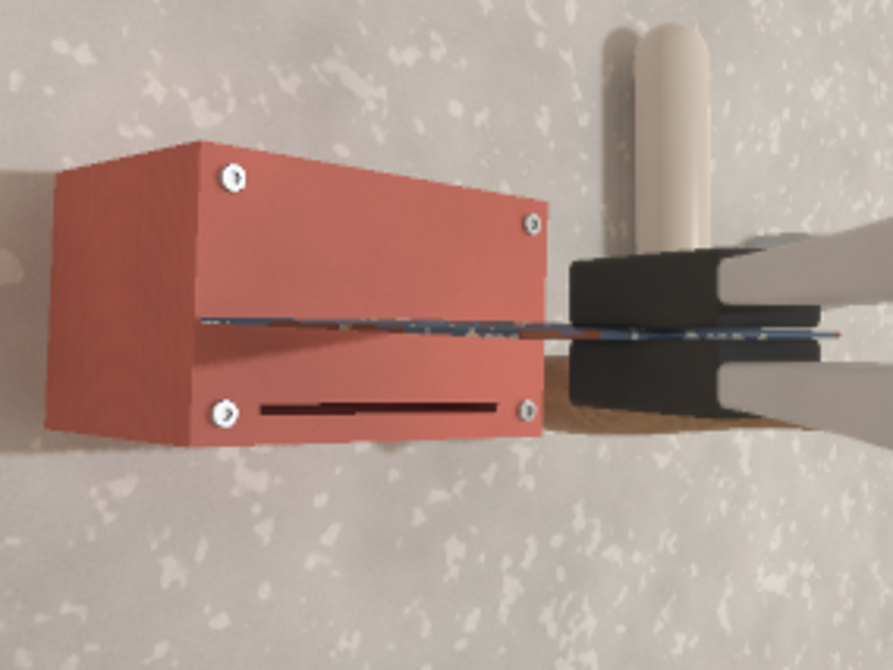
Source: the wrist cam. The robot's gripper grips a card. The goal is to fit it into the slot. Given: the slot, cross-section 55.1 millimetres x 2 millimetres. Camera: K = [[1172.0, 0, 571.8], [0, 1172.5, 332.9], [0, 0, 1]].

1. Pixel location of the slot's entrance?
[389, 408]
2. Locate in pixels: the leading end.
[349, 321]
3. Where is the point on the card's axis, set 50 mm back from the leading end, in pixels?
[519, 328]
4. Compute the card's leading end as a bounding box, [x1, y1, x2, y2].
[208, 317, 469, 325]
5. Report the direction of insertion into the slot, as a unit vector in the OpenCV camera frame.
[-0.73, 0.00, 0.68]
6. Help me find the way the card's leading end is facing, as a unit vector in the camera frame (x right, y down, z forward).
[-0.64, -0.03, 0.77]
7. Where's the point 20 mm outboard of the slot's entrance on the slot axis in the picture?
[461, 413]
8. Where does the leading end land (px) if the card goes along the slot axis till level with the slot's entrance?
[336, 321]
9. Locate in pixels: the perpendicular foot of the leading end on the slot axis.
[401, 409]
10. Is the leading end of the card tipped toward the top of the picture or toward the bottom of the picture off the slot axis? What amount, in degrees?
up, 2 degrees
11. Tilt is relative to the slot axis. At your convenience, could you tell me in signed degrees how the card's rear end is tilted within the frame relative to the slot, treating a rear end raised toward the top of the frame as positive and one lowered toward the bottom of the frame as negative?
-2°
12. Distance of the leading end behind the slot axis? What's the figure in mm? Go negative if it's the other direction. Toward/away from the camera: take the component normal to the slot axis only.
-12.5
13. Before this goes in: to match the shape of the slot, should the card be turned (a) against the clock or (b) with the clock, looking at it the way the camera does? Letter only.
b
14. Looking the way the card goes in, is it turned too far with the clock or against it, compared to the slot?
Against it
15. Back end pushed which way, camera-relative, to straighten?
Away from the camera.
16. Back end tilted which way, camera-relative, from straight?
Toward the camera.
